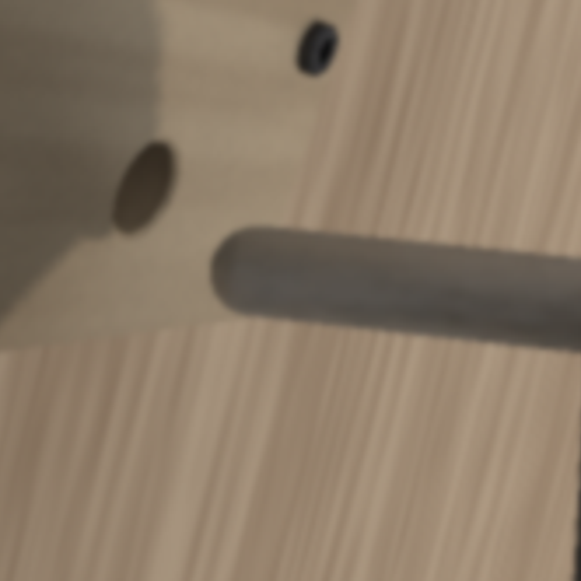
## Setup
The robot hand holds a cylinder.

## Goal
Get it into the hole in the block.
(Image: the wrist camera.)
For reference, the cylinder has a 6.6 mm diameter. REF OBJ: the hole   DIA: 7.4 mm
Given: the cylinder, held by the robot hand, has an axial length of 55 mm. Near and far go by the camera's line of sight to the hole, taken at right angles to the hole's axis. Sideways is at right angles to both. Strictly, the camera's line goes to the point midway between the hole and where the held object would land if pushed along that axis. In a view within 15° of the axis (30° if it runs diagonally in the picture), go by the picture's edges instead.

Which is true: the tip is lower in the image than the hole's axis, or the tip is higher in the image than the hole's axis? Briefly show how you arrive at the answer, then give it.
Tip at [214, 266], hole at [147, 189]
Gap along the axis ≈ 7.4 mm
Pushed straight in, it lands at [133, 234]
Its miss has a component of 47.1 px toward the bottom of the picture
Scale that way ≈ 13.78 px/mm
Offset = 47.1 / 13.78 = 3.4 mm
So: lower
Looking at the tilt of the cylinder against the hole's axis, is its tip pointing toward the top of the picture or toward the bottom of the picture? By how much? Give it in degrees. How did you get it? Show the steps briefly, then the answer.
Tip at [214, 266]
20 mm back along its center line: [472, 293]
If it were straight, that would be at [450, 359]
The difference has a component of 69.5 px toward the top of the picture
At about 14.72 px/mm, that's 69.5 / 14.72 = 4.7 mm
Its rear end leans asin(4.7 / 20) = 14° that way, so its tip points toward the bottom of the picture
So: 14° down
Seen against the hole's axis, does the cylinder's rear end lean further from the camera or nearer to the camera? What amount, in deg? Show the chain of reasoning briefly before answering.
If it were straight, the cylinder would be seen about 63° from end-on
It's seen about 67° from end-on
Its rear end leans 67 - 63 = 4° further from the camera, so its tip points nearer to the camera
So: 4° further
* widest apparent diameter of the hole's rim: 101 px
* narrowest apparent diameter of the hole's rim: 49 px
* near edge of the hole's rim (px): [124, 179]
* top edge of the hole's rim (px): [168, 143]
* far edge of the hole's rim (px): [169, 198]
